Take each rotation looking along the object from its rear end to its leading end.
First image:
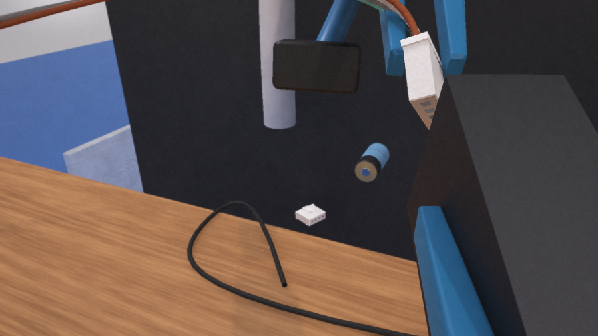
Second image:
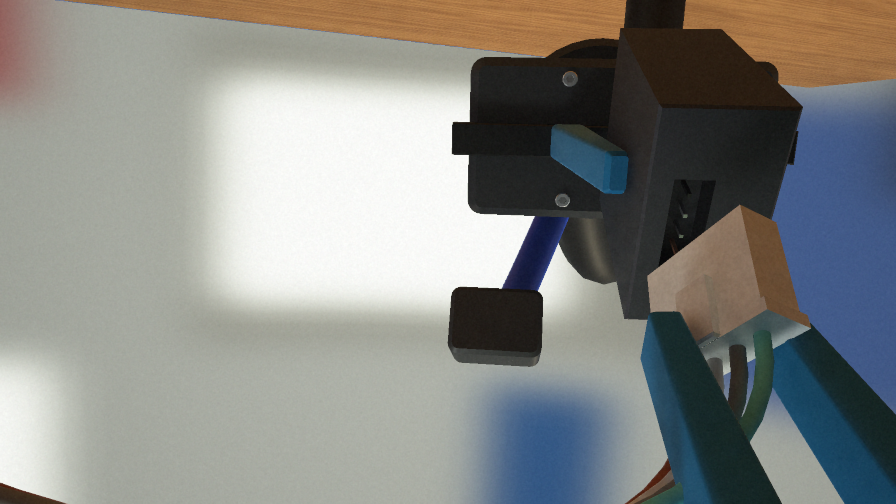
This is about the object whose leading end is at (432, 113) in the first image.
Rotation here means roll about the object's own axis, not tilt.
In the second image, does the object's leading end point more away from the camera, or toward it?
Away

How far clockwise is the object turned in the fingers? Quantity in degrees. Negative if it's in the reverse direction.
26

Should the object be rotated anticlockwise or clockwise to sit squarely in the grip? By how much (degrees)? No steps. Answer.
Anticlockwise, 26 degrees
